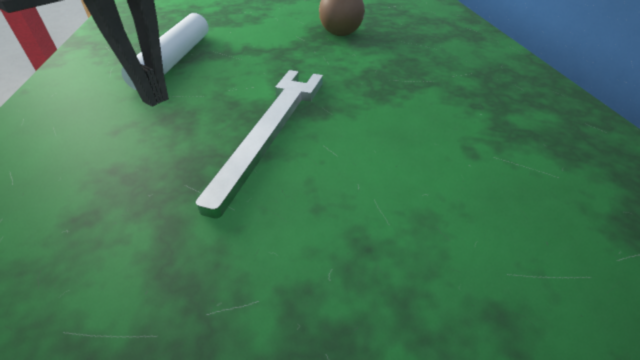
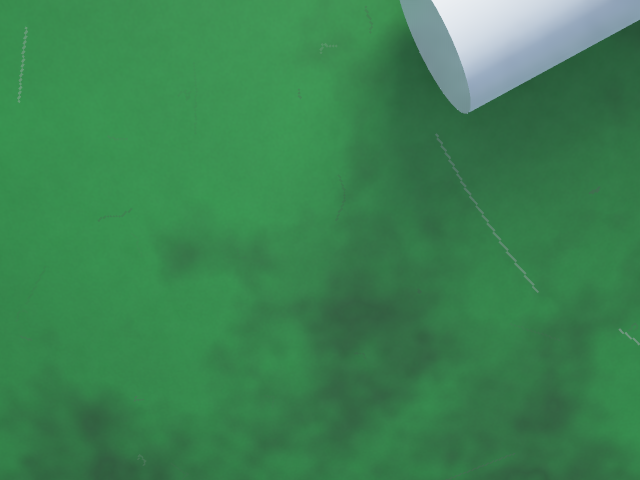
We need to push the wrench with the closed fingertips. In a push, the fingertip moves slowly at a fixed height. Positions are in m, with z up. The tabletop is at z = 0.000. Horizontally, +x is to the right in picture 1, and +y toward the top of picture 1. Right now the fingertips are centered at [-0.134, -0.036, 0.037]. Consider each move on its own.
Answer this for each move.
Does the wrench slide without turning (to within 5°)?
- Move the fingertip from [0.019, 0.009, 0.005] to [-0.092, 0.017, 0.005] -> No
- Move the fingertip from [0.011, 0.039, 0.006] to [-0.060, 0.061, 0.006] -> No
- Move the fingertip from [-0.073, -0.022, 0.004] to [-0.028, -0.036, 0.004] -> No
